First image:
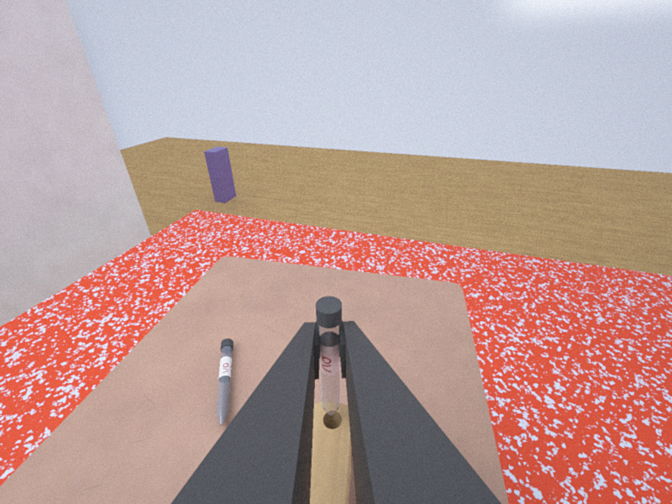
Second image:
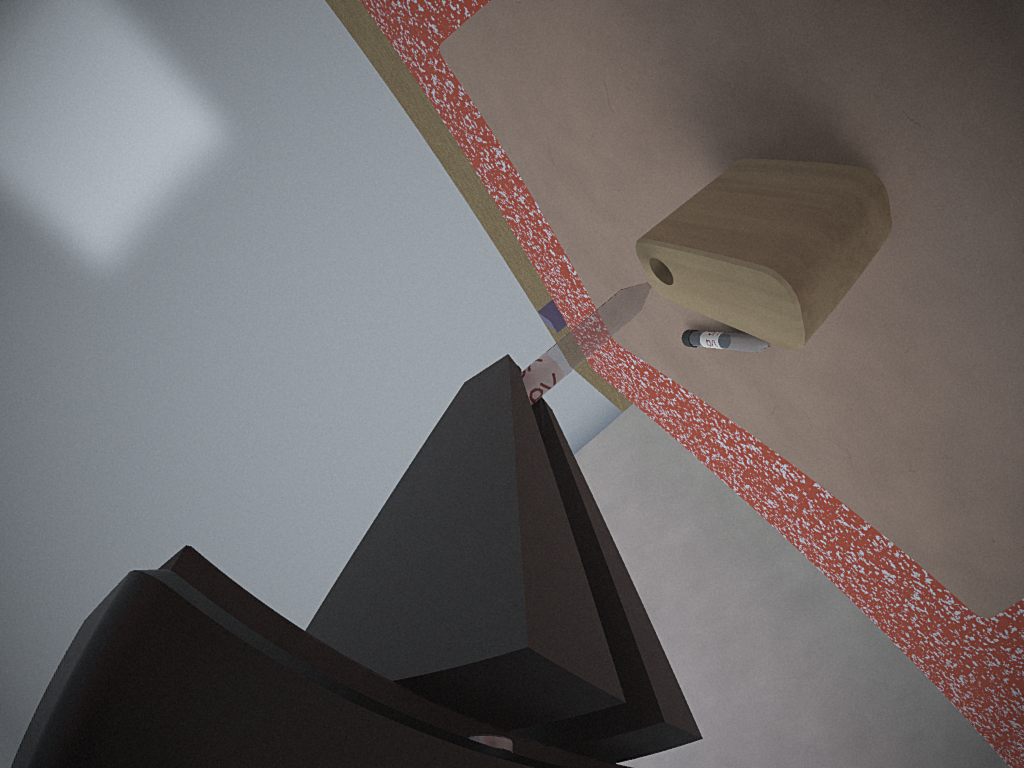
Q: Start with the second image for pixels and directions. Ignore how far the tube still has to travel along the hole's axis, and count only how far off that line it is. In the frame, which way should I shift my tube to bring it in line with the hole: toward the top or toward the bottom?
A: top
